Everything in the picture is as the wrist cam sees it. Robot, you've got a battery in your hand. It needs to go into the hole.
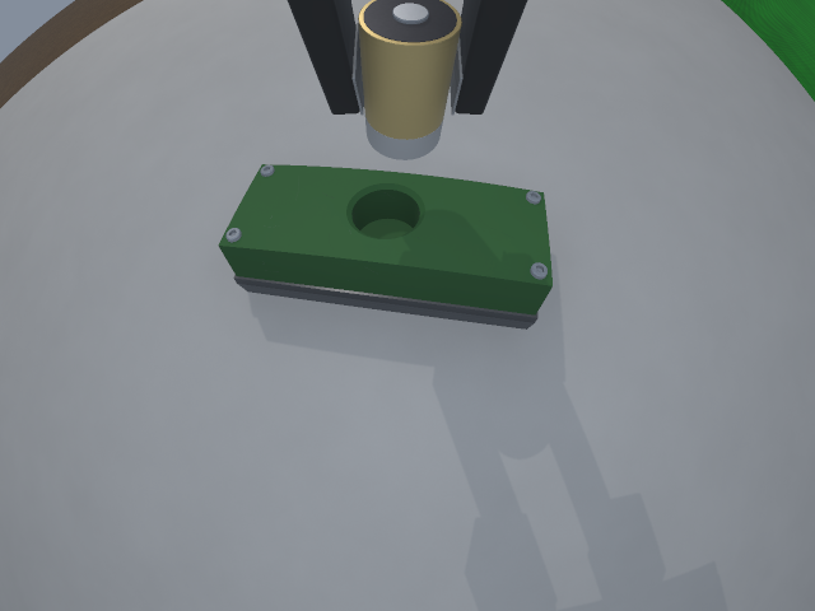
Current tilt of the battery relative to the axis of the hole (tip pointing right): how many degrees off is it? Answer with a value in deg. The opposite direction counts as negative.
-1

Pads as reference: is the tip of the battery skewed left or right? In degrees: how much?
Left, 2°

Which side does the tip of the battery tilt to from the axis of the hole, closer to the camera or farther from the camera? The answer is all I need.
Farther

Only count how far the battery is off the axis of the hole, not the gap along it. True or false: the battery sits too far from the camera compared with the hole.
True

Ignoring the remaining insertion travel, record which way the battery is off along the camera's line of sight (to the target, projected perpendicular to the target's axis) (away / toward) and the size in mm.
Away, 5.4 mm
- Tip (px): x=403, y=131
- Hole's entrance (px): x=385, y=209
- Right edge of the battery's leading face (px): x=440, y=131
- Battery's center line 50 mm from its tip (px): x=410, y=15
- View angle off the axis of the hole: 44°
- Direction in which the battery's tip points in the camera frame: [-0.04, 0.22, 0.97]
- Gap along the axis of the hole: 34.7 mm
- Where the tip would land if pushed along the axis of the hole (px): x=403, y=199
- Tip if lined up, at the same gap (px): x=382, y=140
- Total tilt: 17°
